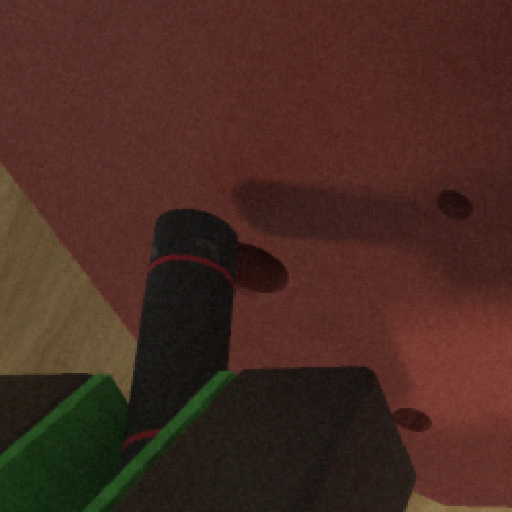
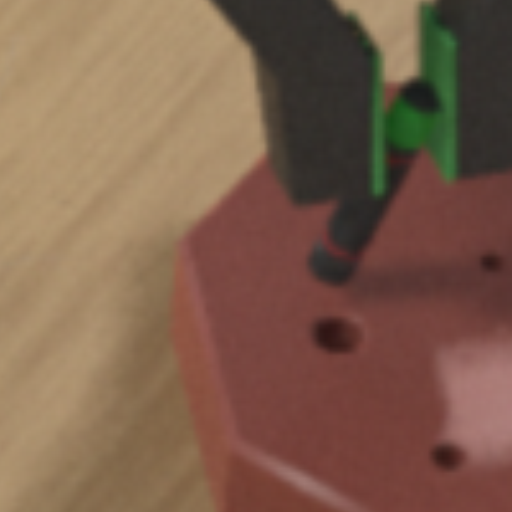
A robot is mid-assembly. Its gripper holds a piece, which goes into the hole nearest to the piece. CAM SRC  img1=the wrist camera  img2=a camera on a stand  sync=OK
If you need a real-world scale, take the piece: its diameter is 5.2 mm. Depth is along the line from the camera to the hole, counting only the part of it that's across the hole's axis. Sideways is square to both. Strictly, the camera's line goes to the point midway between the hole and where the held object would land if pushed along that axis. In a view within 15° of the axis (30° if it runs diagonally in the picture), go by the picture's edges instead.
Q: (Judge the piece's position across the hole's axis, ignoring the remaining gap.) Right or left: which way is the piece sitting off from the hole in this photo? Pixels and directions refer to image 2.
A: left
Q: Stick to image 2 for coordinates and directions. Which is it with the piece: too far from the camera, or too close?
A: Too far from the camera, 6.1 mm.
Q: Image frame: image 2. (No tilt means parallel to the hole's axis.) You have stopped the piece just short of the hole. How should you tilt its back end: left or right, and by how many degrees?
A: Left, 15°
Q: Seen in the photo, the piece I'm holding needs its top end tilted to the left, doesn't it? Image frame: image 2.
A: Yes
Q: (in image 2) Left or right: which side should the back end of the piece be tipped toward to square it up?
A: Left
